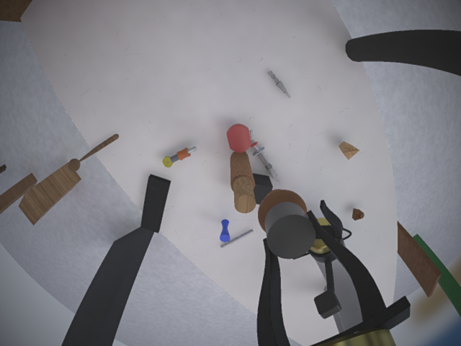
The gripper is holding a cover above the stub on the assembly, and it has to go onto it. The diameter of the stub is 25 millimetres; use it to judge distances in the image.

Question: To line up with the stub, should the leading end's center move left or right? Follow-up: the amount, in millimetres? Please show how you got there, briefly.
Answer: Leading end at [277, 201], stub at [245, 204]
Gap along the axis ≈ 6.6 mm
Pushed straight on, it lands at [276, 198]
Its miss has a component of 31.9 px right
Scale that way ≈ 0.87 px/mm
Offset = 31.9 / 0.87 = 36.7 mm
=> Left, 36.7 mm
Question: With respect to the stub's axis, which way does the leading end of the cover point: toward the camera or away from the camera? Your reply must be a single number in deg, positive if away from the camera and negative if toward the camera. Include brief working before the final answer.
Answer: If it were straight, the cover would be seen about 35° from end-on
It's seen about 18° from end-on
Its tail end leans 35 - 18 = 17° toward the camera, so its leading end points away from the camera
=> 17
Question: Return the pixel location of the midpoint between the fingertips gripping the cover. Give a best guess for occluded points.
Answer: [289, 228]
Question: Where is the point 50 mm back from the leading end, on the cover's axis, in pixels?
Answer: [283, 217]
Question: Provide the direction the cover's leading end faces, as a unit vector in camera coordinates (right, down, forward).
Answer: [0.10, -0.15, 0.98]
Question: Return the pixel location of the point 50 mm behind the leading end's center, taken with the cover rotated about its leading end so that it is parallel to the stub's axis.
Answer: [288, 230]
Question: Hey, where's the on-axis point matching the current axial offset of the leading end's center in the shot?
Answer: [245, 207]
